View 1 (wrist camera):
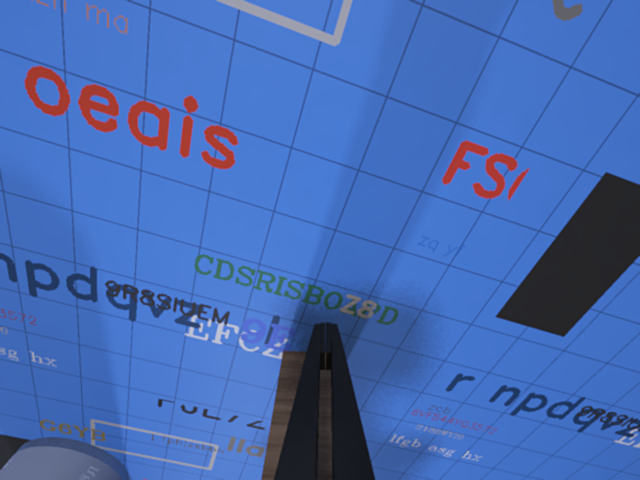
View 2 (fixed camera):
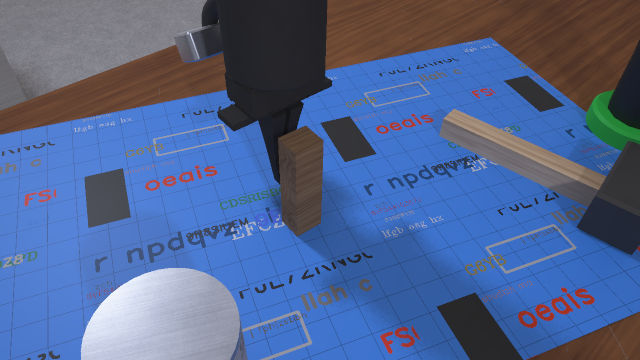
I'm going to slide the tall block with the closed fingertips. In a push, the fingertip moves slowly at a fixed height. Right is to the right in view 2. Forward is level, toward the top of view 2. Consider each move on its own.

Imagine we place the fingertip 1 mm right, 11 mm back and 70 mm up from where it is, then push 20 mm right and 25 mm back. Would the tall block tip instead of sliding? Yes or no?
Yes

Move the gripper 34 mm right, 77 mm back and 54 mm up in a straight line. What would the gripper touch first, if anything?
The tall block

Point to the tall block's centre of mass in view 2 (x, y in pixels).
[301, 184]

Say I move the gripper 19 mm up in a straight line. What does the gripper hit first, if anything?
Nothing

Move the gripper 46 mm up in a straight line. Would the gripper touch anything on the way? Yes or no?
No
